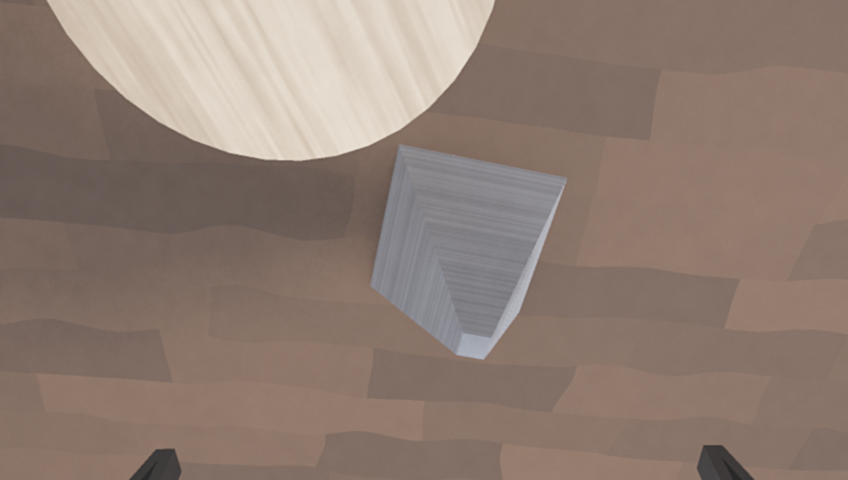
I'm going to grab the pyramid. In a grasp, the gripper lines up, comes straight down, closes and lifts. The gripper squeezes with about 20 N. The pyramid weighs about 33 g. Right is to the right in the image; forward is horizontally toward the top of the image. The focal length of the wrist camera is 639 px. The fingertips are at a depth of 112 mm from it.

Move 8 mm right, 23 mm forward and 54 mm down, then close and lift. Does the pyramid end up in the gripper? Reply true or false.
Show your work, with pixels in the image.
Open fingertips: (271, 202) and (669, 196)
Their height above the table: 23 mm
Way in: clear.
Between the pads: nothing. They close 4 mm to the side of it.
Answer: false

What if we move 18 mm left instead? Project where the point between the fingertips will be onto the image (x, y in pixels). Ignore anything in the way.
(334, 457)

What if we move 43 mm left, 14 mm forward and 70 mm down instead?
(268, 203)
